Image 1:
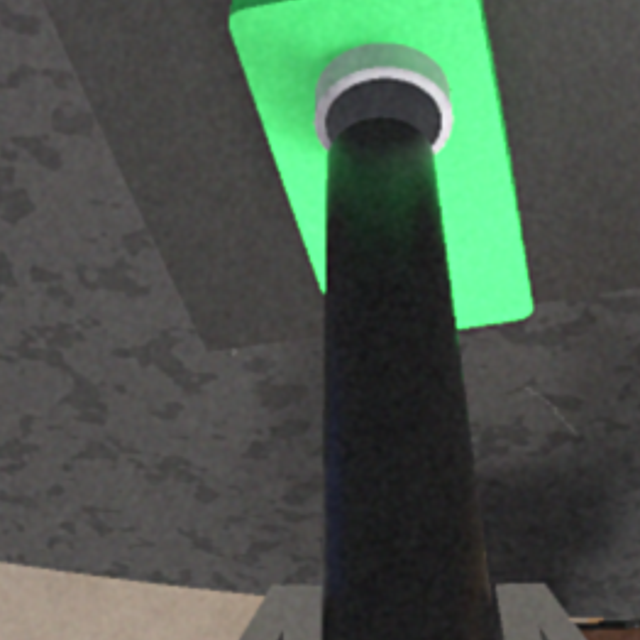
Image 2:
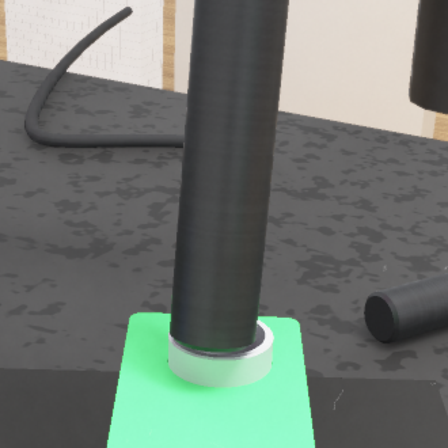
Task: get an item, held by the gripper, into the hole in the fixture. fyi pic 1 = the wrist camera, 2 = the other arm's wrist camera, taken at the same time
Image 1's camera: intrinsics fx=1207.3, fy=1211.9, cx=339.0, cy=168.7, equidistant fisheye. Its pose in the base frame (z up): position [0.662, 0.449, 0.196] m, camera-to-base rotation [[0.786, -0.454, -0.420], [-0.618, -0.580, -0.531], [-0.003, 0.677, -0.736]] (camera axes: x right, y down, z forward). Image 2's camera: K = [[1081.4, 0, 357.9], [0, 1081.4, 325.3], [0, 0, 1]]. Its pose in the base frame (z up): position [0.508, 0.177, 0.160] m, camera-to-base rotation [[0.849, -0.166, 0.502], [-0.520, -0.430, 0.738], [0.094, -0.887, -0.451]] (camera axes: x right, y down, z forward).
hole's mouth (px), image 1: (383, 123)
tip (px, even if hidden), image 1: (380, 161)
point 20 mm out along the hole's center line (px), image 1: (387, 217)
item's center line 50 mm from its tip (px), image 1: (393, 378)
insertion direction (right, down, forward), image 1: [0.00, -0.68, 0.74]
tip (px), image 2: (212, 340)
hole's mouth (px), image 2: (221, 333)
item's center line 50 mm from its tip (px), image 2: (234, 82)
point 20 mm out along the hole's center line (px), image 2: (225, 242)
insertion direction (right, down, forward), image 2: [-0.09, 0.89, 0.45]
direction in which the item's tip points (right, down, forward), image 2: [-0.12, 0.95, 0.28]
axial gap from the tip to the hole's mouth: 1.5 mm
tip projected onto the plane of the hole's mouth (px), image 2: (212, 347)
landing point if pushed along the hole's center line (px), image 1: (380, 154)

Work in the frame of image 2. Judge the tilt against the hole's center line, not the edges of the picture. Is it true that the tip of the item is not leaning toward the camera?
No

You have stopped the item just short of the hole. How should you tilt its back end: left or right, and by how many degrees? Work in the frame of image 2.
Left, 3°

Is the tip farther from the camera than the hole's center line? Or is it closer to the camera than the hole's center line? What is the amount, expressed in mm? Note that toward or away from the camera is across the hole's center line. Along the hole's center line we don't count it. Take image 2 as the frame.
closer, 6.0 mm
